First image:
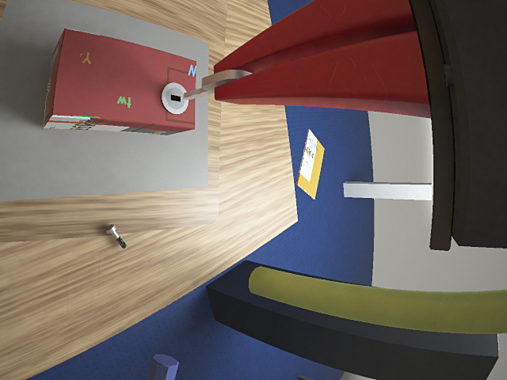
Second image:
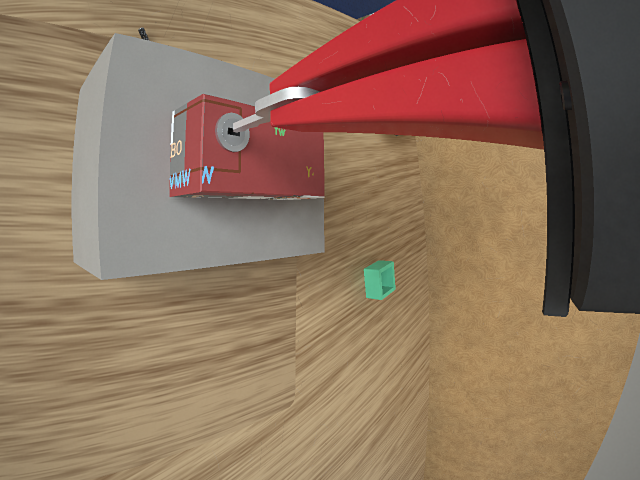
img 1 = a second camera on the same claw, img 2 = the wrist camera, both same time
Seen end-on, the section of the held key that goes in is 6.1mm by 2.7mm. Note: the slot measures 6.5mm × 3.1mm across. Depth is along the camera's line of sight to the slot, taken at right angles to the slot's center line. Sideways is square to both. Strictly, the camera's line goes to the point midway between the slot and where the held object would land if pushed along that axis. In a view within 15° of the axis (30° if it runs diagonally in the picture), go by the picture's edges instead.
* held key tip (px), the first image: (184, 97)
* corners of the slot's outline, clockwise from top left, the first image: (170, 94), (180, 96), (180, 102), (170, 100)
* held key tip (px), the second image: (235, 129)
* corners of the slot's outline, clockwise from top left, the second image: (227, 127), (240, 129), (239, 136), (227, 134)
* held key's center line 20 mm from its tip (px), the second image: (267, 116)
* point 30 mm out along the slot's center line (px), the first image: (214, 84)
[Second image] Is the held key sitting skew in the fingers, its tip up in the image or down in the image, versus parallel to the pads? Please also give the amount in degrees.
down, 2 degrees
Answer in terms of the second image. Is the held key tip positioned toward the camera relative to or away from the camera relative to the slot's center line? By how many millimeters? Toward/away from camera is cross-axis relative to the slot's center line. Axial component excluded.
toward, 2.5 mm
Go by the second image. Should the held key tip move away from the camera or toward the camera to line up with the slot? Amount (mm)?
away, 2.5 mm
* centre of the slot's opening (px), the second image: (233, 131)
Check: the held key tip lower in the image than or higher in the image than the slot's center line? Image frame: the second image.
higher
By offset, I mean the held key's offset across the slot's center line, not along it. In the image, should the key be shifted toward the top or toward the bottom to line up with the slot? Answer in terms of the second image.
Toward the bottom
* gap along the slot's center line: 4.5 mm
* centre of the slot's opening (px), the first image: (175, 98)
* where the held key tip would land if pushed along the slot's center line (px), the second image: (228, 131)
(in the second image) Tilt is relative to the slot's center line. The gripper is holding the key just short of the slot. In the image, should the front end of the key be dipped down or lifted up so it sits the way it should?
up
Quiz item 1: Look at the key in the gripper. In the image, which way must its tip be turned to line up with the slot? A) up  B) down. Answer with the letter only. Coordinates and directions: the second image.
A
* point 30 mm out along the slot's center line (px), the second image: (283, 115)
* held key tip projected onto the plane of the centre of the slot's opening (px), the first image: (179, 98)
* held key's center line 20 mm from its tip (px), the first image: (210, 89)
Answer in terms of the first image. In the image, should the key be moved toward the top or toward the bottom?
Top
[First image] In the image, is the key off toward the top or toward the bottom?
Bottom
